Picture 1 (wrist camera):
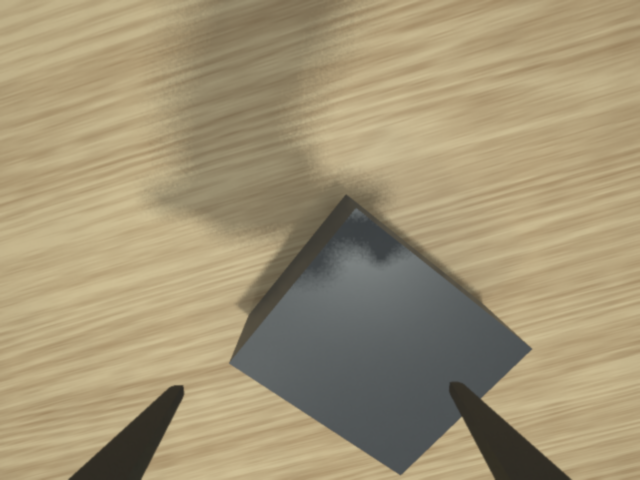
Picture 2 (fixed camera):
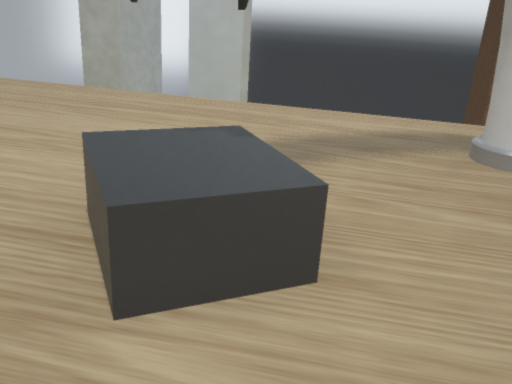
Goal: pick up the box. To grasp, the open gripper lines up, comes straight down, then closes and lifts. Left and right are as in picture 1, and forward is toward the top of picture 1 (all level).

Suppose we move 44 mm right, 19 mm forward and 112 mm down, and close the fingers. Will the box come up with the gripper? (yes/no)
no
